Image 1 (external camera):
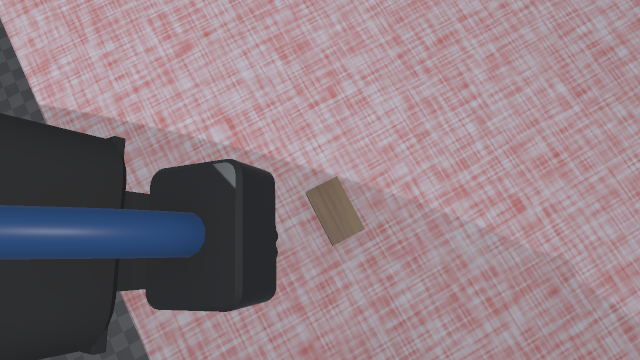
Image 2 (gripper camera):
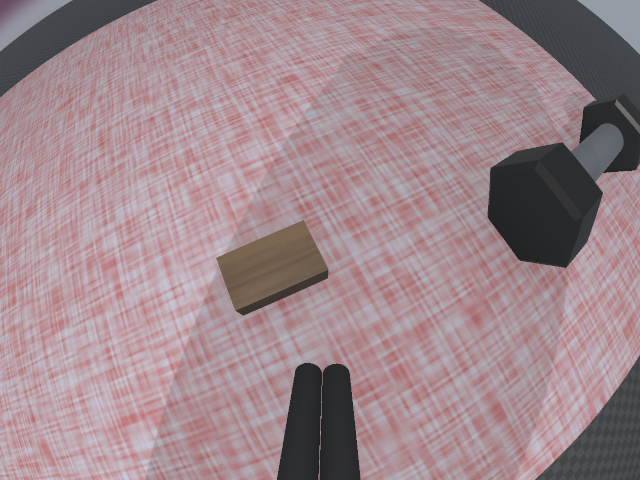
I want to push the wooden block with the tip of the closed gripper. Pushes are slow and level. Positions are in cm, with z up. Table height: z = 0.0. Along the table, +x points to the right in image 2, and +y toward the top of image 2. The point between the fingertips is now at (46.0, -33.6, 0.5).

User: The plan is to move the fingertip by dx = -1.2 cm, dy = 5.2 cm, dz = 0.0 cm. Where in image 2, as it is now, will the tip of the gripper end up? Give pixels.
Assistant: (294, 257)

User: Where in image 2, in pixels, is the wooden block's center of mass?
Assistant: (272, 268)

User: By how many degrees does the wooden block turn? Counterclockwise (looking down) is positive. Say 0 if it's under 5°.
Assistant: 28

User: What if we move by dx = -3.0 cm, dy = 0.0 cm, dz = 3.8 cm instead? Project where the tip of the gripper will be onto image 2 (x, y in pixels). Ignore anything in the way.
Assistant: (225, 376)
